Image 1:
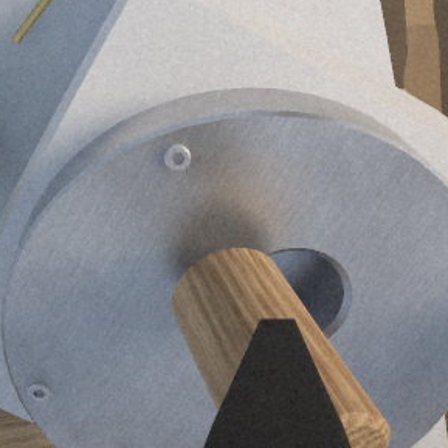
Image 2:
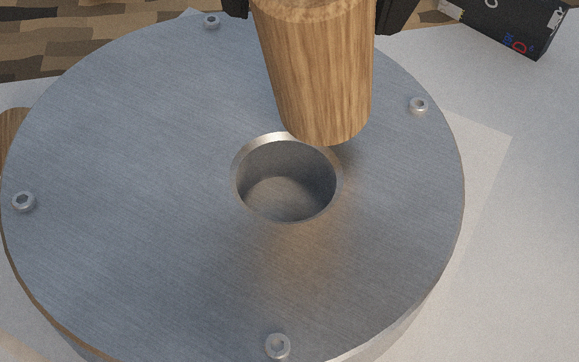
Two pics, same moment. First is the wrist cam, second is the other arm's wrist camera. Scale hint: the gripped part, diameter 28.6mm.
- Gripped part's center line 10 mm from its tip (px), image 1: x=237, y=313
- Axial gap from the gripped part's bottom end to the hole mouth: 9.8 mm
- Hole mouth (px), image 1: x=290, y=303
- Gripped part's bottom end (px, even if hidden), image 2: x=324, y=107
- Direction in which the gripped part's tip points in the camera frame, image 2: [0.12, 0.38, 0.92]
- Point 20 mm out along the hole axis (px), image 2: x=288, y=131
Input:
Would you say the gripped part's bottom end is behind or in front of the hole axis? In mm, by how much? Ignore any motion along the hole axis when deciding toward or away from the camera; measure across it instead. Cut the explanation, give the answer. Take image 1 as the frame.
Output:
16.0 mm in front
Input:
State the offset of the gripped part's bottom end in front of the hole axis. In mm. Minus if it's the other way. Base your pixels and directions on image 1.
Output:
16.0
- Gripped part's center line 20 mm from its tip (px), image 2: x=320, y=71
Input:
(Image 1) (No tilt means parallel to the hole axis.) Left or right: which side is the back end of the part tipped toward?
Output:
Right
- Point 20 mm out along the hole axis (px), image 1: x=305, y=343
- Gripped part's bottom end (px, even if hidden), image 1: x=224, y=289
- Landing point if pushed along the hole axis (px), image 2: x=322, y=128
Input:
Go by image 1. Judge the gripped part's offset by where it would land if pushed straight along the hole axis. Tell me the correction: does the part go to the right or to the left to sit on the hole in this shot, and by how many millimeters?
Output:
To the right, 15.6 millimeters
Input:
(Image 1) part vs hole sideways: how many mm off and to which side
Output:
15.6 mm, left
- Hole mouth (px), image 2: x=286, y=175
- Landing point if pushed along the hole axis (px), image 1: x=220, y=270
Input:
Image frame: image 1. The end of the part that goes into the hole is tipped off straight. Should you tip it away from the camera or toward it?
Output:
away
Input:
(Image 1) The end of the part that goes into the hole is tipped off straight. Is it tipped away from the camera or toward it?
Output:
toward
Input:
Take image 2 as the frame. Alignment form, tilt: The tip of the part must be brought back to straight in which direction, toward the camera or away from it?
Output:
The tip must be brought back 14° toward the camera.
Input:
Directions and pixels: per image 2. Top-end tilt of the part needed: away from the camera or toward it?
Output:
The top end needs tilting 14° away from the camera.
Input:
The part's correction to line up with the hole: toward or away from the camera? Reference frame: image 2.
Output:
Toward
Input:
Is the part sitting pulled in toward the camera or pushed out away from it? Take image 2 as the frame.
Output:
Pushed out away from the camera, 20.1 mm.
